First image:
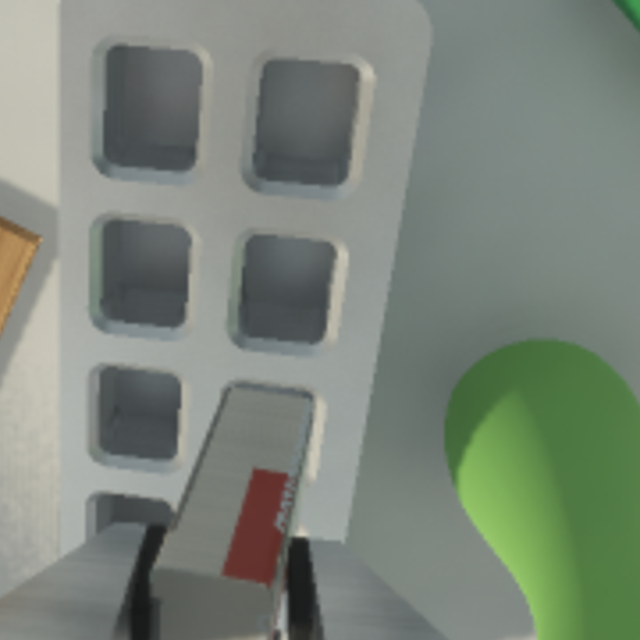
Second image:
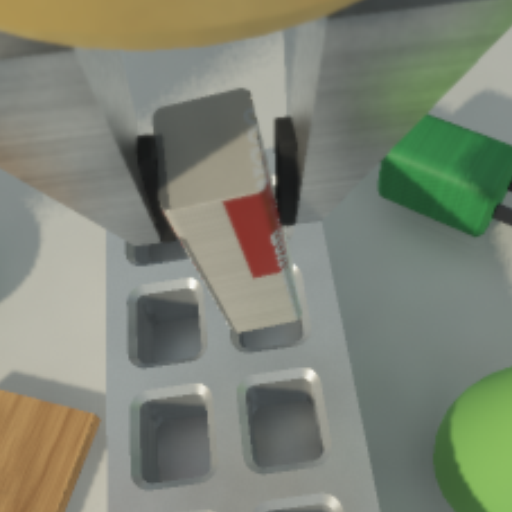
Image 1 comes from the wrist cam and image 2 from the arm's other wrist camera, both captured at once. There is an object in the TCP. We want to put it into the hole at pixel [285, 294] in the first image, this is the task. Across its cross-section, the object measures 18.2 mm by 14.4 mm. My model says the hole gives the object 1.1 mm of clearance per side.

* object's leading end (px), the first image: (264, 441)
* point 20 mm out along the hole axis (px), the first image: (279, 340)
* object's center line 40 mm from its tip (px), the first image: (213, 615)
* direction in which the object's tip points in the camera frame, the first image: [0.24, -0.49, 0.84]
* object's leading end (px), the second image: (260, 286)
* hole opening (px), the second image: (267, 306)
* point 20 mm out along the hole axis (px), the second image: (259, 266)
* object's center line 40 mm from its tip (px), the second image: (212, 161)
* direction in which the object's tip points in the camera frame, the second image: [0.17, 0.39, 0.91]
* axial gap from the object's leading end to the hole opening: 32.3 mm
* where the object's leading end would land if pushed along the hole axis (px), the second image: (272, 349)
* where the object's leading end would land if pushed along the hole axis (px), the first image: (277, 354)

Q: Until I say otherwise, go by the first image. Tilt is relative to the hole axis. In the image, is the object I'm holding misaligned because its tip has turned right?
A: Yes

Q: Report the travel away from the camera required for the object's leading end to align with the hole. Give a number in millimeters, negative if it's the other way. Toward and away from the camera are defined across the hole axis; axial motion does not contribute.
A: -12.1

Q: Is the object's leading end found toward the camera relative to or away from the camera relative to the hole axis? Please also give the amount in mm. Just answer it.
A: away, 12.1 mm

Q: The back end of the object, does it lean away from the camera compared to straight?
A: Yes

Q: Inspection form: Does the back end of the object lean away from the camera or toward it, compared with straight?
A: The back end leans 2° away from the camera.
